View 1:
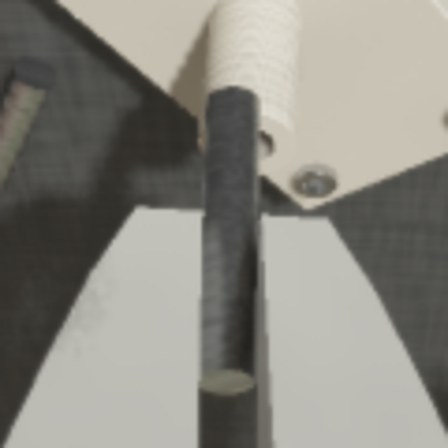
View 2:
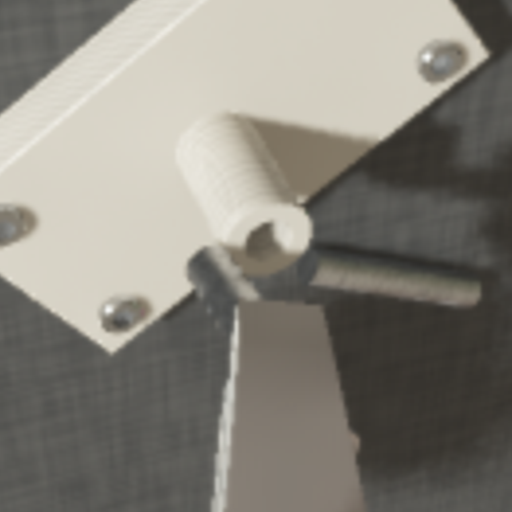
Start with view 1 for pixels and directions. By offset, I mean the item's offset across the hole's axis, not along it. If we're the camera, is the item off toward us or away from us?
toward us
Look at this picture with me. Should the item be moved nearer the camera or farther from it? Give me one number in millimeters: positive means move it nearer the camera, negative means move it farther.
-7.0 mm
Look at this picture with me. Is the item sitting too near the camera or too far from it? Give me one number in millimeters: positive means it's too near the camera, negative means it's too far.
+7.0 mm
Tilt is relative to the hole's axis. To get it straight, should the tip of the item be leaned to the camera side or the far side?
Lean it 5° to the far side.
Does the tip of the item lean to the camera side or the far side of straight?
It leans to the camera side, by 5°.
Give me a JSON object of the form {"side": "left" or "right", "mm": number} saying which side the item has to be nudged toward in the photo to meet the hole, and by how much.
{"side": "right", "mm": 1.7}
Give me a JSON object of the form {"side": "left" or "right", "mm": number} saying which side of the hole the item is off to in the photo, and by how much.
{"side": "left", "mm": 1.7}
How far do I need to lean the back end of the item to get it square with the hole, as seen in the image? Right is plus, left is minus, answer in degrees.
-2°
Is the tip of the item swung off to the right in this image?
No.
